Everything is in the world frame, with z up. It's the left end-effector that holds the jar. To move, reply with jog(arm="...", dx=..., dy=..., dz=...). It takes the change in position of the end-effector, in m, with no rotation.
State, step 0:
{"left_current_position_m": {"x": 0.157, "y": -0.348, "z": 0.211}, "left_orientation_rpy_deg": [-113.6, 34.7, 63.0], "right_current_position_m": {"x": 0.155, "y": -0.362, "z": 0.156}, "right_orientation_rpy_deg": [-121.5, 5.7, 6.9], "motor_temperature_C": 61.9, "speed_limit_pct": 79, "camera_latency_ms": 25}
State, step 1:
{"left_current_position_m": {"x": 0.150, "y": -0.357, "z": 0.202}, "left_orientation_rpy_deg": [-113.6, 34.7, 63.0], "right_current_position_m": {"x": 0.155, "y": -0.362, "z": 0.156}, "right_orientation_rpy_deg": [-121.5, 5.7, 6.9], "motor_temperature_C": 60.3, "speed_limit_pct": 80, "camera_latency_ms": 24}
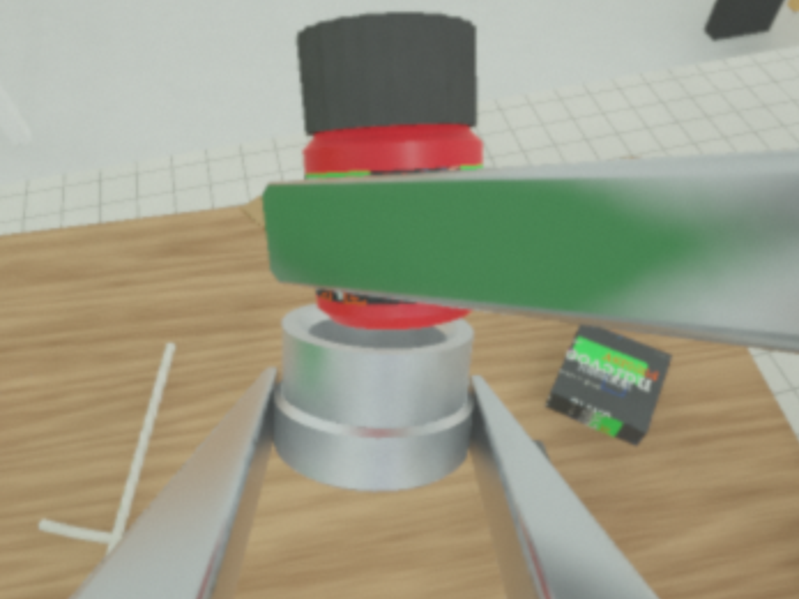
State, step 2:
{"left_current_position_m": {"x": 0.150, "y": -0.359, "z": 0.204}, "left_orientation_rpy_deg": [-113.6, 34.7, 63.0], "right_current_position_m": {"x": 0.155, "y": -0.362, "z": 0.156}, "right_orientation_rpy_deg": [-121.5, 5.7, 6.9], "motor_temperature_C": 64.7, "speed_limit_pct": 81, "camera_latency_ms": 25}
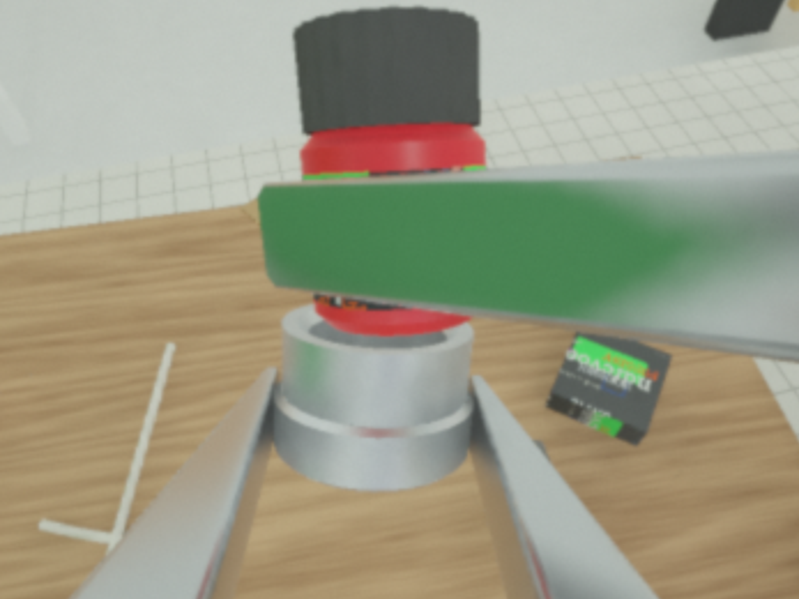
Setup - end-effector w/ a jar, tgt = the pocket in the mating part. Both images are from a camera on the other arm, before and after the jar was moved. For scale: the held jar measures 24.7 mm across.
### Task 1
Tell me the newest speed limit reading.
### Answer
81%
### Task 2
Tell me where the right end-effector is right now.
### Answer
{"x": 0.155, "y": -0.362, "z": 0.156}
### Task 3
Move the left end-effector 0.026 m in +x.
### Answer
jog(arm="left", dx=0.026, dy=0.000, dz=0.000)
